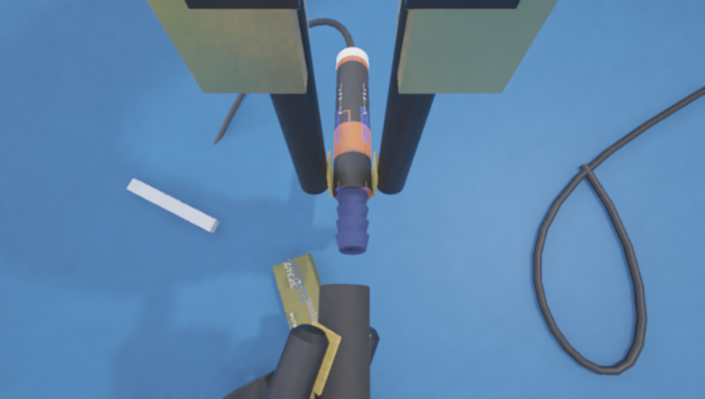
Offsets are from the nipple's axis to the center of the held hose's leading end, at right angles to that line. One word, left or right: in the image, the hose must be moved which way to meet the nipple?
right
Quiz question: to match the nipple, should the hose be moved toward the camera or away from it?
Away from it
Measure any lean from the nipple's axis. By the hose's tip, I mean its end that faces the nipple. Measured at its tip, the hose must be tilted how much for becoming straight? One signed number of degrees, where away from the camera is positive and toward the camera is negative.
+9°
